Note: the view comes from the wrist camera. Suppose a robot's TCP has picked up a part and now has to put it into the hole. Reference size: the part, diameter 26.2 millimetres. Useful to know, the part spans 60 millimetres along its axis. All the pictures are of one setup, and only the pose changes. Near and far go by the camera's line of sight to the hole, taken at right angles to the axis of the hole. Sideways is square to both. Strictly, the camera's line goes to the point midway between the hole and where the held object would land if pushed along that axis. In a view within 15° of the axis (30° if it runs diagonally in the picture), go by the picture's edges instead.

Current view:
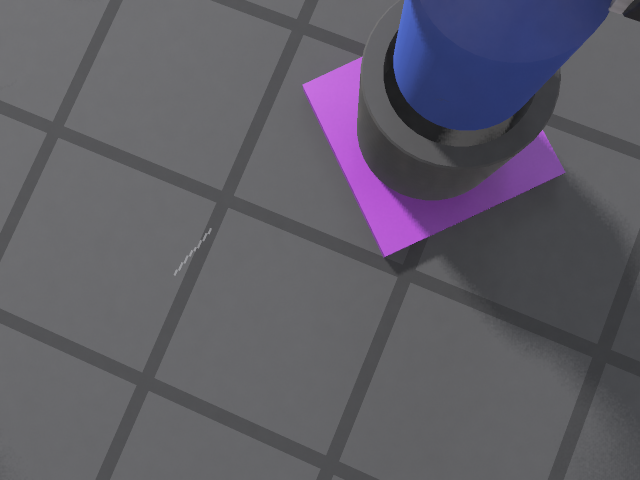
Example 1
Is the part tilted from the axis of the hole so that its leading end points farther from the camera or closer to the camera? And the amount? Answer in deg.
0°
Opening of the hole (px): (460, 71)
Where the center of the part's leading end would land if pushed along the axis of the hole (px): (460, 71)
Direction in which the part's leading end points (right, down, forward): [0.05, 0.10, 0.99]

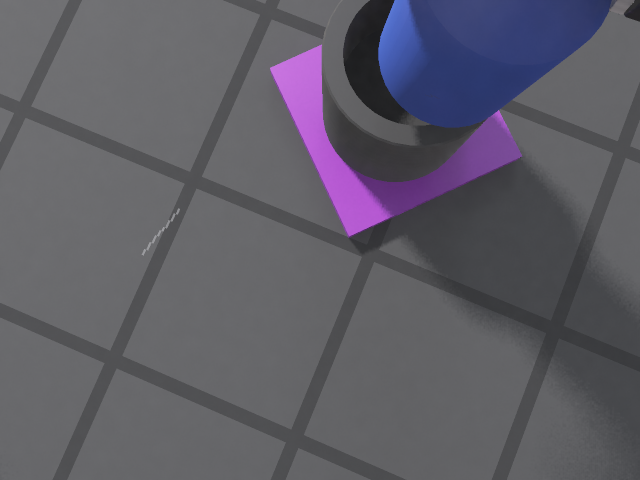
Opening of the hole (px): (416, 54)
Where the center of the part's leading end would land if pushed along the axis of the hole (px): (439, 75)
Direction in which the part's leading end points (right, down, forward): [-0.07, 0.07, 0.99]

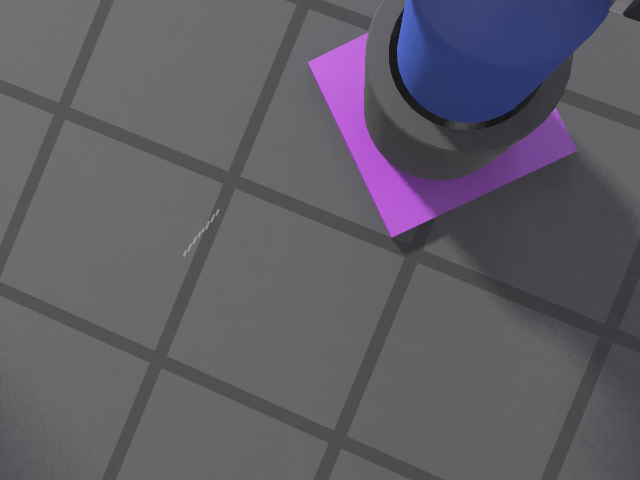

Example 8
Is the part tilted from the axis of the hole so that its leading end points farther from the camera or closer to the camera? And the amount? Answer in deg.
0°
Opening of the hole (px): (467, 51)
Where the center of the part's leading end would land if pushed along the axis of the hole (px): (467, 55)
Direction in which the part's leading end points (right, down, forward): [0.08, 0.04, 1.00]

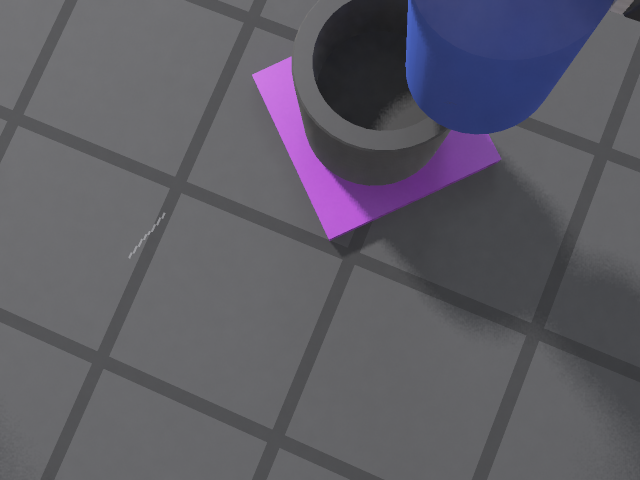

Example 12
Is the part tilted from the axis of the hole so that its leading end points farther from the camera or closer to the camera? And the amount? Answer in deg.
0°
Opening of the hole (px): (384, 60)
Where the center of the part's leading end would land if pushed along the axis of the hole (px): (466, 85)
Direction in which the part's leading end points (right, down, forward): [0.15, 0.14, 0.98]

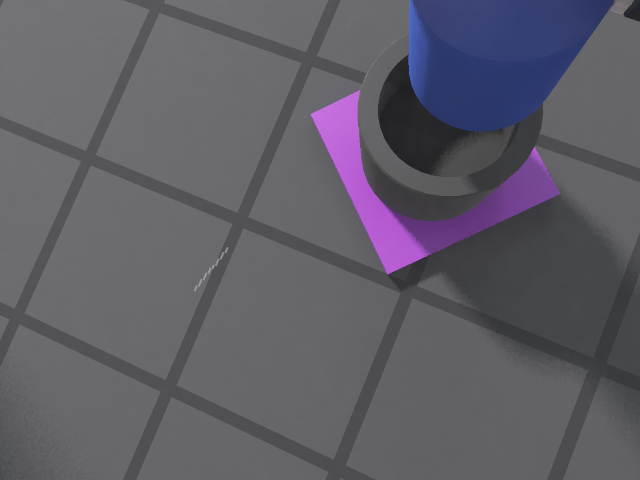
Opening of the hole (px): (448, 108)
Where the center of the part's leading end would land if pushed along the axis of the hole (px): (468, 91)
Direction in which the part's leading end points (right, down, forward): [0.17, 0.12, 0.98]

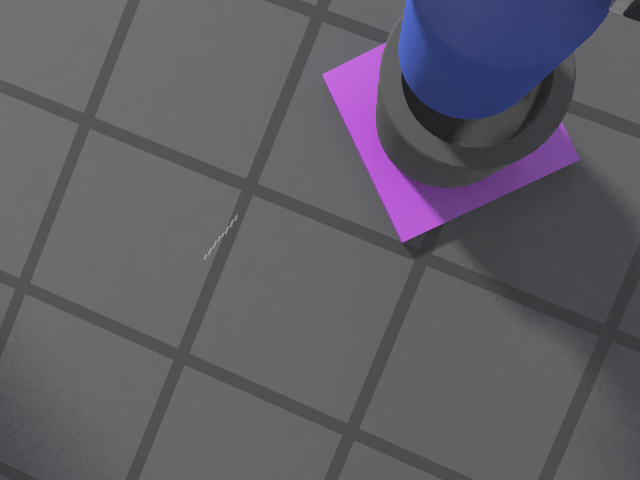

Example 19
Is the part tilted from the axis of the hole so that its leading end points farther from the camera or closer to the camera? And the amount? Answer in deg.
0°
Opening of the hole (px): (476, 73)
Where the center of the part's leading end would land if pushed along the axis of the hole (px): (462, 62)
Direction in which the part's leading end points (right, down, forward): [0.09, 0.01, 1.00]

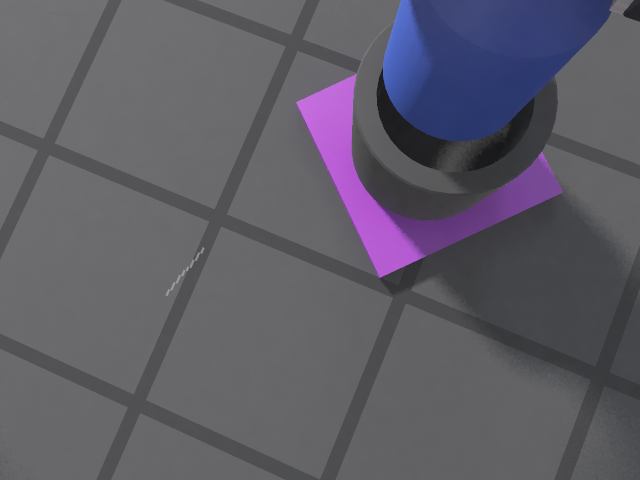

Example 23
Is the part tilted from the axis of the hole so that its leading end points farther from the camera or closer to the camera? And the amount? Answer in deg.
Closer, 7°
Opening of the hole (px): (454, 95)
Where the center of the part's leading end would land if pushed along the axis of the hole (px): (450, 81)
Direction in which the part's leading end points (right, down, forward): [-0.04, 0.19, 0.98]
